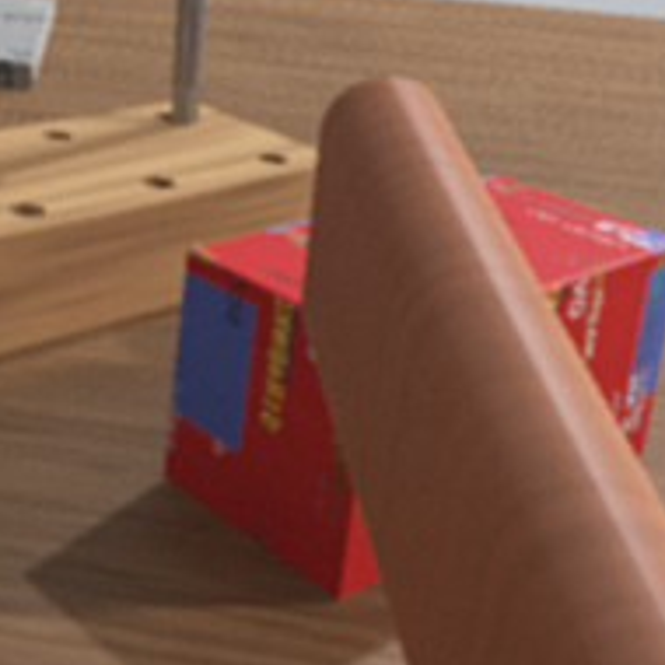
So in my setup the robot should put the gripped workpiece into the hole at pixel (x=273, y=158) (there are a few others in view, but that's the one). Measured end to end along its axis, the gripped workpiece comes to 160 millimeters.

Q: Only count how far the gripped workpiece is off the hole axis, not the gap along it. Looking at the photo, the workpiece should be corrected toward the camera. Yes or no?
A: Yes
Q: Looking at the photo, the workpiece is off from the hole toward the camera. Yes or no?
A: No
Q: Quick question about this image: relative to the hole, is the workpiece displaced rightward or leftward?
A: It's displaced leftward.
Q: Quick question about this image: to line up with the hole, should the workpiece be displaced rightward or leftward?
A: It should be displaced rightward.
